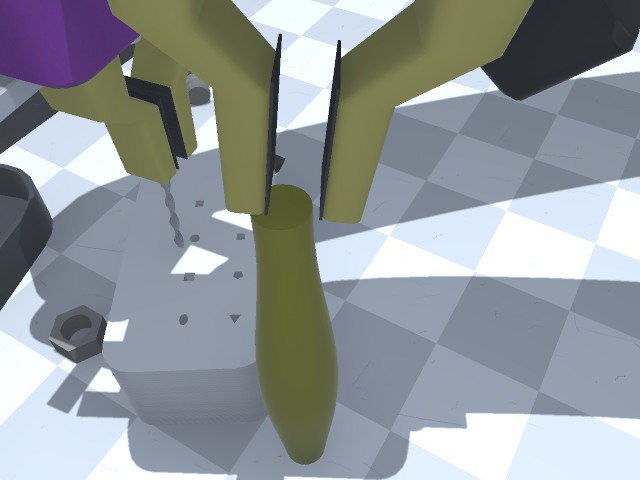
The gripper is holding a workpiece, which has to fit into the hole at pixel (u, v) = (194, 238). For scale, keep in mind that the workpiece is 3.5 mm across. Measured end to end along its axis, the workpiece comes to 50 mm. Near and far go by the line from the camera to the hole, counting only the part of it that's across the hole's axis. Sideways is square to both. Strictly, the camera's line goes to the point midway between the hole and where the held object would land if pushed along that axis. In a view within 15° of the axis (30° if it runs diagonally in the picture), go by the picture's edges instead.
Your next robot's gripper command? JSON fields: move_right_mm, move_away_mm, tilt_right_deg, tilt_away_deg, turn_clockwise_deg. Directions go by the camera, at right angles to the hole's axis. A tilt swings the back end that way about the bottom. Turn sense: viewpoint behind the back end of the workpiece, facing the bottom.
{"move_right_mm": 6.0, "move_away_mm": 2.2, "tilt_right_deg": -3, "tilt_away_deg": -11, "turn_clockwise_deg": 0}
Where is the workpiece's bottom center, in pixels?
(180,246)
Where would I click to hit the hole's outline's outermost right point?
(199,236)
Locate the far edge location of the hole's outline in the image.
(193,234)
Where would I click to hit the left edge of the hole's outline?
(189,239)
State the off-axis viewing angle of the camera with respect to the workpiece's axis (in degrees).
53
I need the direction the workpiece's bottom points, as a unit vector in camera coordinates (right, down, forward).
[0.04, 0.78, 0.62]
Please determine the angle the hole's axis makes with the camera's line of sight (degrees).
42
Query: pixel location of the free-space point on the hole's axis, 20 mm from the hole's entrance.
(184,202)
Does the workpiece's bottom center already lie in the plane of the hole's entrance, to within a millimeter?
Yes
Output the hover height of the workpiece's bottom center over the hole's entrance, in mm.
0
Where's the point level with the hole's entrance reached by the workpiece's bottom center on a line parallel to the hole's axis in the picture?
(180,246)
